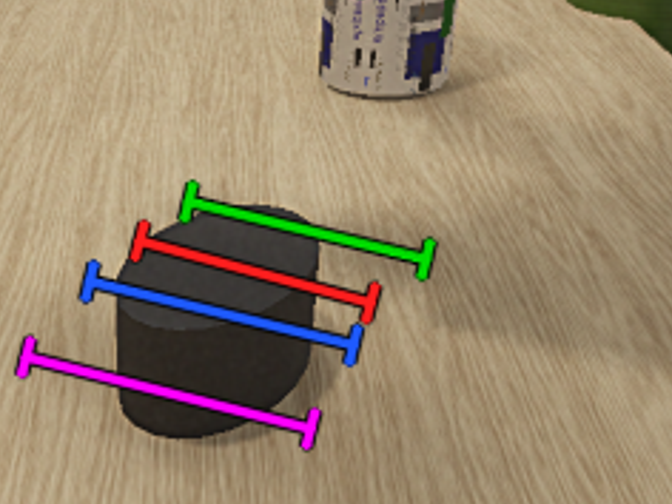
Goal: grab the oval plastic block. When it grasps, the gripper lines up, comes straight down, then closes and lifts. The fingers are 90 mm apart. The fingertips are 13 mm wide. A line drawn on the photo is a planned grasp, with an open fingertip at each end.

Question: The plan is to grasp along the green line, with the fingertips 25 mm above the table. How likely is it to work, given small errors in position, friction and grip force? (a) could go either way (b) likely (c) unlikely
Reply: c
